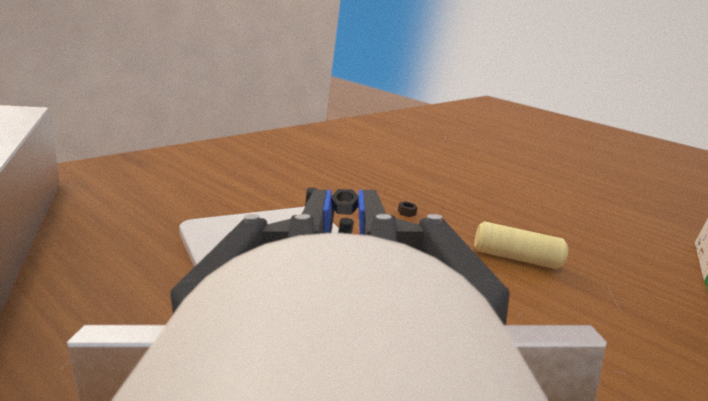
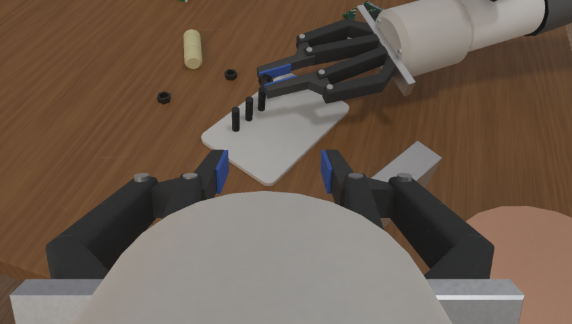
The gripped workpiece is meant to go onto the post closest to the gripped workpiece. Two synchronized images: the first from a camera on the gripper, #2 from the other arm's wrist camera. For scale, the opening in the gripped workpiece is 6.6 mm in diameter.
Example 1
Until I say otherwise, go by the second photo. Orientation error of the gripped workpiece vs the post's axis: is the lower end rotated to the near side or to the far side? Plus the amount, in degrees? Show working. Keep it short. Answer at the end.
Lower end at (264, 83)
10 mm back along its center line: (269, 74)
If it were straight, that would be at (265, 73)
The difference has a component of 0.3 px to the near side
At about 0.86 px/mm, that's 0.3 / 0.86 = 0.3 mm
Its top leans asin(0.3 / 10) = 2° that way, so its lower end points to the far side
=> 2° to the far side
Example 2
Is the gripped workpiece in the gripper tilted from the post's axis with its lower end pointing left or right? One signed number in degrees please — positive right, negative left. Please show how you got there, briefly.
Lower end at (264, 83)
10 mm back along its center line: (269, 74)
If it were straight, that would be at (265, 73)
The difference has a component of 3.9 px right
At about 1.35 px/mm, that's 3.9 / 1.35 = 2.9 mm
Its top leans asin(2.9 / 10) = 17° that way, so its lower end points left
=> -17
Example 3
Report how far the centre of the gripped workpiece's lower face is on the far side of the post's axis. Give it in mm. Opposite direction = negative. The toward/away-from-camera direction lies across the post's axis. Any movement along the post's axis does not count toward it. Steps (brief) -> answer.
The second photo: lower end at (264, 83), post at (262, 88)
The first photo: lower end at (345, 207), post at (347, 220)
Let g be the gap along the axis, d the offset away from the second photo's camera, and s the offset to the right in the second photo
s ≈ 1.5 mm
In the second photo it looks 4.0 mm out along the axis: 0.76 g + 0.65 d = 4.0
In the first photo it looks -1.6 mm across the axis (right is positive): 0.95 d - 0.32 s = -1.6
Solving: g = 6.3 mm, d = -1.2 mm
=> -1.2
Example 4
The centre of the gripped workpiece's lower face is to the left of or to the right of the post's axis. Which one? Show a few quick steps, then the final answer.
Lower end at (264, 83), post at (262, 88)
Gap along the axis ≈ 6.2 mm
Pushed straight on, it lands at (264, 90)
Its miss has a component of 2.0 px right
Scale that way ≈ 1.3 px/mm
Offset = 2.0 / 1.3 = 1.5 mm
=> Right
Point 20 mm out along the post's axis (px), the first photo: (354, 173)
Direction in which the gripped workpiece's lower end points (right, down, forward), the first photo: [0.00, 0.78, 0.63]
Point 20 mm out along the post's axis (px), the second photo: (263, 67)
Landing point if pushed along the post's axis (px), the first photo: (342, 221)
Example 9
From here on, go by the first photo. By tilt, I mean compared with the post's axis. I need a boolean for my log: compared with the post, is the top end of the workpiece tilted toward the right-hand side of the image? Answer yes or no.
no
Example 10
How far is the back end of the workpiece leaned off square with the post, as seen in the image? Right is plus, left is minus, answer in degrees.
-7°
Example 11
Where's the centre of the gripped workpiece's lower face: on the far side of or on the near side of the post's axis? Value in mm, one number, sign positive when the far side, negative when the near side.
-1.1
